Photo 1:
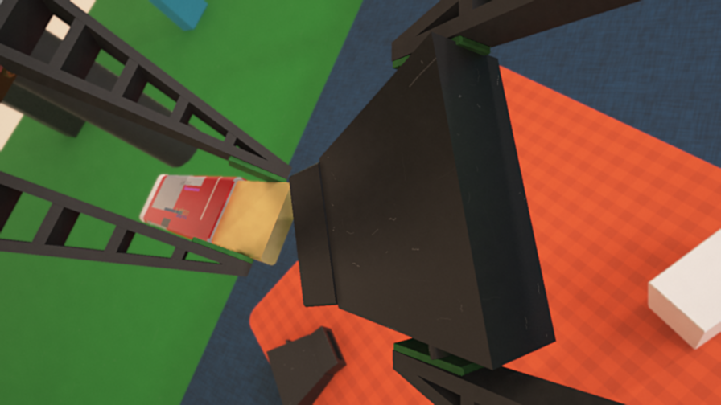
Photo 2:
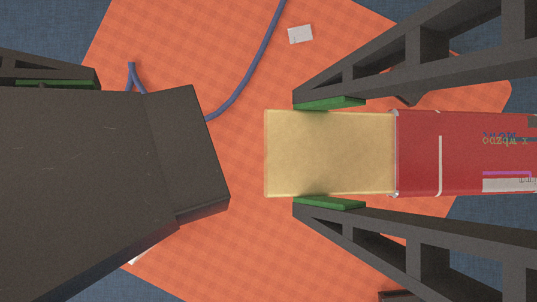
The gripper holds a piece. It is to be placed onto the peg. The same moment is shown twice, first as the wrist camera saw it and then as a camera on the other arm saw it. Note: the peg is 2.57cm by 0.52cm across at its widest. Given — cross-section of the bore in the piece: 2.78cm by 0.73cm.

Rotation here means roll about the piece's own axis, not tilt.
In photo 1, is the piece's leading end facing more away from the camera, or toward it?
away
